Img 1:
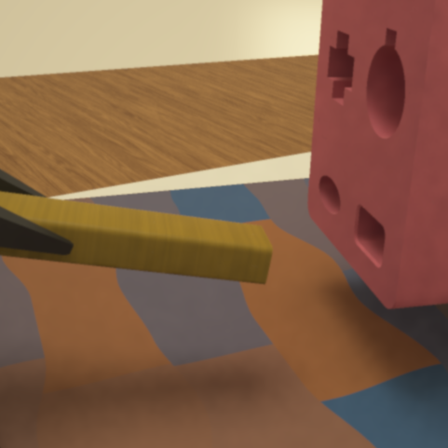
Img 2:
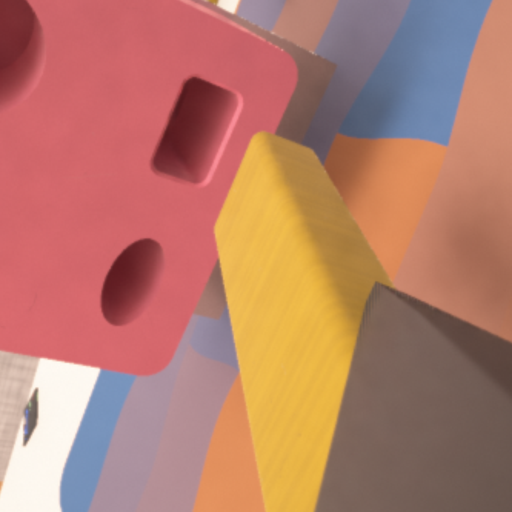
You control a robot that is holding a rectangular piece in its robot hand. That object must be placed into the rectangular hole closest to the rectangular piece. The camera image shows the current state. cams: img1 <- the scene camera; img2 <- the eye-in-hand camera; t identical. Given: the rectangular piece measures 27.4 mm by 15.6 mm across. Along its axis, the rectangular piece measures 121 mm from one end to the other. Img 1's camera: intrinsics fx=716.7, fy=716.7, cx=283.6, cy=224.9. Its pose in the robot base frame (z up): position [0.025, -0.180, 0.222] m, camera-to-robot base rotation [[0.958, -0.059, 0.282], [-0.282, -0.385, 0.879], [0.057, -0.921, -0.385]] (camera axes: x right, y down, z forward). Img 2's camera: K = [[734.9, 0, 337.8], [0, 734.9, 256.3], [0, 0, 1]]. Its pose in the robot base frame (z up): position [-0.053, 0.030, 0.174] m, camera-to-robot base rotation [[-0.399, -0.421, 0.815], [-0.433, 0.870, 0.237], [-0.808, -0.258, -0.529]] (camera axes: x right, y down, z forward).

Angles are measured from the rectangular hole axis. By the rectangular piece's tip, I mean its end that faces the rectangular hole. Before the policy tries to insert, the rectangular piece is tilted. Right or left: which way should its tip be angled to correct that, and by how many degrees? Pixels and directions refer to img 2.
Left, 11 degrees

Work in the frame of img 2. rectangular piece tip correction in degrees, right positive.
-11

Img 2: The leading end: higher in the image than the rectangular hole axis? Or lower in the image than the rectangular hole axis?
lower

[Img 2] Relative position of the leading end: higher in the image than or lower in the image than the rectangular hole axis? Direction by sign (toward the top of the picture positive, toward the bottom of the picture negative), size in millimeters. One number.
-1.9

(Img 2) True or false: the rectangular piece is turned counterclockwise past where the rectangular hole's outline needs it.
True
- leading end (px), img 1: [262, 254]
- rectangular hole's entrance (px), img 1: [368, 235]
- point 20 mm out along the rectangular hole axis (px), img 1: [322, 238]
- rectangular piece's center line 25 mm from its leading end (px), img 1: [199, 246]
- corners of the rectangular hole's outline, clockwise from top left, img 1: [357, 204], [384, 230], [380, 267], [354, 239]
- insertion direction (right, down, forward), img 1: [0.96, -0.06, 0.28]
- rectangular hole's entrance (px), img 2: [196, 133]
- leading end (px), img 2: [264, 194]
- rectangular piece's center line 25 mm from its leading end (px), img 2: [282, 241]
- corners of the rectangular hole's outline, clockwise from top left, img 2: [189, 74], [243, 97], [203, 187], [150, 169]
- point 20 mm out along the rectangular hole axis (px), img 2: [216, 155]
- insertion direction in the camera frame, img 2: [-0.40, -0.42, 0.81]
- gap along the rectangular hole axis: 44.4 mm
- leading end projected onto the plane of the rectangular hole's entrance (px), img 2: [213, 137]
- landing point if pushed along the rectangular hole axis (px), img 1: [367, 246]

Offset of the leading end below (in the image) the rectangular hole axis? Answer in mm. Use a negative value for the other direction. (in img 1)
4.6

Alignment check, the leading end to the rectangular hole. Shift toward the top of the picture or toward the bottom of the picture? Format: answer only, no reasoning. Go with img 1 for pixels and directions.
up
